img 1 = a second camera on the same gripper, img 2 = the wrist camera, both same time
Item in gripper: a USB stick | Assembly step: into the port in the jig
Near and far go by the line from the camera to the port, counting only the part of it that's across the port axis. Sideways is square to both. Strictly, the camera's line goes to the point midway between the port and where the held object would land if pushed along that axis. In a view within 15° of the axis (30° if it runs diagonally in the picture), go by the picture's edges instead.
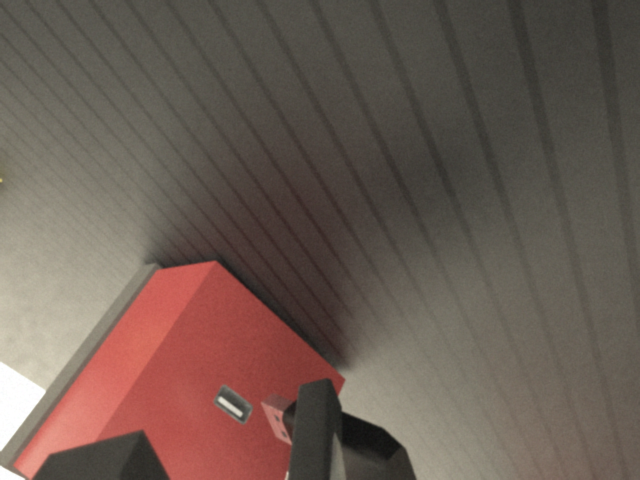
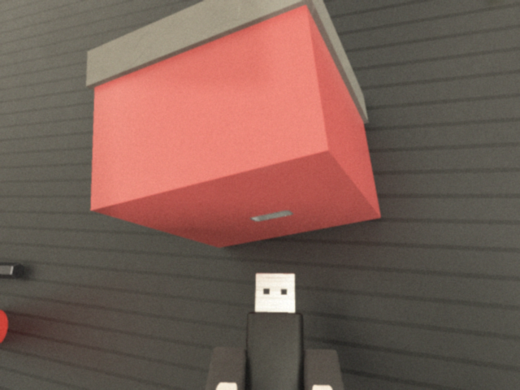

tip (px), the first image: (274, 414)
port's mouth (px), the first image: (233, 404)
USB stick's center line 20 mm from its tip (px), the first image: (322, 438)
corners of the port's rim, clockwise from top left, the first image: (223, 385), (252, 407), (243, 423), (214, 401)
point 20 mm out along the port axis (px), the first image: (275, 413)
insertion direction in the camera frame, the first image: [-0.68, 0.11, 0.73]
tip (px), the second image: (275, 274)
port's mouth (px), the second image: (271, 216)
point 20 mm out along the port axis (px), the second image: (277, 277)
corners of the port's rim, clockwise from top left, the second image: (250, 218), (286, 210), (292, 214), (257, 221)
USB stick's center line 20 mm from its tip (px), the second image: (274, 342)
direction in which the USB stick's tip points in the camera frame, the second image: [0.03, -0.91, 0.40]
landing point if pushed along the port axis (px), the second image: (269, 216)
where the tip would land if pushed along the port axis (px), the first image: (234, 406)
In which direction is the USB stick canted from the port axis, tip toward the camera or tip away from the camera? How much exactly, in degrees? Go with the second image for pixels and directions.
away, 6.1°
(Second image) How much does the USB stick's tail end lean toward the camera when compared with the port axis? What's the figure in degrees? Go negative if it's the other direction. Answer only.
6.1
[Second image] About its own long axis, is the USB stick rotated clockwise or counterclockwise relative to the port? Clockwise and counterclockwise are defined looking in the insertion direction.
clockwise
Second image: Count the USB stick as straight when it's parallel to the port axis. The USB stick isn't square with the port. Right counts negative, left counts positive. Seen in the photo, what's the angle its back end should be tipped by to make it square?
-6.2°
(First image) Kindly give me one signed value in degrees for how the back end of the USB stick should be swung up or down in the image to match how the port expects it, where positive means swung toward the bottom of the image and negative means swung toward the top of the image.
-8.7°
